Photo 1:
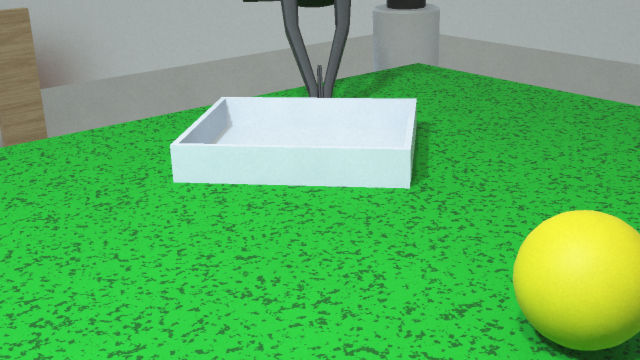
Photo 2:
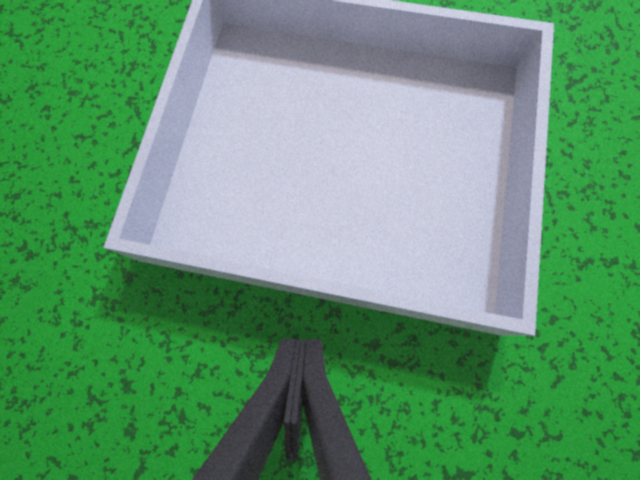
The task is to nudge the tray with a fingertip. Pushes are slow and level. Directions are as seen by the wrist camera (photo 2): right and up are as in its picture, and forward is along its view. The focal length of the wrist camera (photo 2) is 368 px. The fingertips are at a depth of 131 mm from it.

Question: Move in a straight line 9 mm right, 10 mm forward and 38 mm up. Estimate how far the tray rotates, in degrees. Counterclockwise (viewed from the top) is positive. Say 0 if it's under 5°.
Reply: 0

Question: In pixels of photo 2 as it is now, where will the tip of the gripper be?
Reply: (325, 247)

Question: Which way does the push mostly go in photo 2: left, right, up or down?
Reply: up

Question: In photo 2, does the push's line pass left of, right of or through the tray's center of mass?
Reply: Through it
